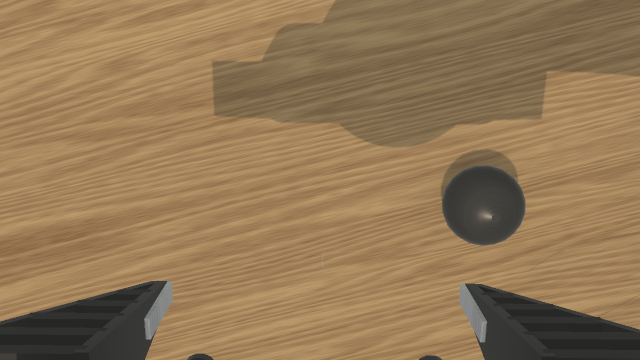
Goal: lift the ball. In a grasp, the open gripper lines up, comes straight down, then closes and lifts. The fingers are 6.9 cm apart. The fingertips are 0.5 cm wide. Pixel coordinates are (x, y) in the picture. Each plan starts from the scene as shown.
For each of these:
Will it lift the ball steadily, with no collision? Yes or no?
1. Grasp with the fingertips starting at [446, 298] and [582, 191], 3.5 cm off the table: No
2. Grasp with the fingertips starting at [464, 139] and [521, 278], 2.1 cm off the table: Yes
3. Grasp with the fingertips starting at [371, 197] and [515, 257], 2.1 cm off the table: No
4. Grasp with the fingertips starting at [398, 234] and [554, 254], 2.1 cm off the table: No
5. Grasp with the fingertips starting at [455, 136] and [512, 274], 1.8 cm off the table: Yes
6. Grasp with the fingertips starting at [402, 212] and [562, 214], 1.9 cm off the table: Yes
